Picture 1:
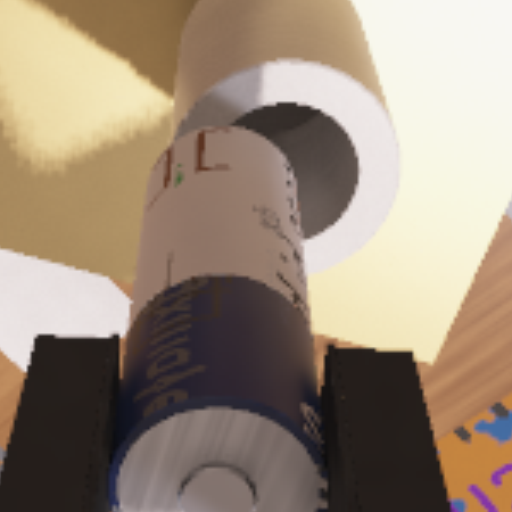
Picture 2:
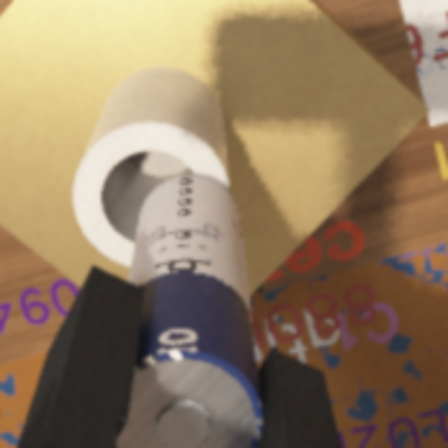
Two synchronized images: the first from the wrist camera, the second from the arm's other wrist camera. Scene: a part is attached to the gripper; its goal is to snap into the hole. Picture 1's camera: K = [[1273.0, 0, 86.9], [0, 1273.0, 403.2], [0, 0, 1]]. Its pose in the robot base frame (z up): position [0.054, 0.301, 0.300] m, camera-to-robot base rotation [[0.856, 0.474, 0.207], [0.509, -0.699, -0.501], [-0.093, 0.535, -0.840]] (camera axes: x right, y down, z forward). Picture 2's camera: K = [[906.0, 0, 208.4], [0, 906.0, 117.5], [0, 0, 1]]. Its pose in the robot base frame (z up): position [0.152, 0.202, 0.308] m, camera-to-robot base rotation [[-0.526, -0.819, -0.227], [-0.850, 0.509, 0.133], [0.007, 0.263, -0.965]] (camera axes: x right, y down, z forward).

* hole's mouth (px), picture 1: [282, 175]
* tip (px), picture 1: [220, 196]
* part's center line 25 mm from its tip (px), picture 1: [220, 276]
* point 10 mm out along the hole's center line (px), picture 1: [285, 203]
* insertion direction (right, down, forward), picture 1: [0.09, -0.53, 0.84]
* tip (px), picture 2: [190, 223]
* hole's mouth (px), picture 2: [151, 198]
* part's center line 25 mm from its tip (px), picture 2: [188, 275]
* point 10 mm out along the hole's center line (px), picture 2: [148, 216]
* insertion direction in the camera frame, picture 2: [-0.01, -0.26, 0.96]
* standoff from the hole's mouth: 6 mm
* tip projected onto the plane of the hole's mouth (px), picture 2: [190, 212]
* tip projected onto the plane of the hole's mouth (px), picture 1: [221, 179]

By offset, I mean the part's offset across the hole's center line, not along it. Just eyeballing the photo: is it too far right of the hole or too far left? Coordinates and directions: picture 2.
It's too far right.

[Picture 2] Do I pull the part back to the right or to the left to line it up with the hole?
left

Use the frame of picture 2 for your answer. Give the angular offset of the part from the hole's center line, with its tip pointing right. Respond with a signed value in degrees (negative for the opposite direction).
0.0

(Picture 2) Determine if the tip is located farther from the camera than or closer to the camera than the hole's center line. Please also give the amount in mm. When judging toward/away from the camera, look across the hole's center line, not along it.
2 mm farther
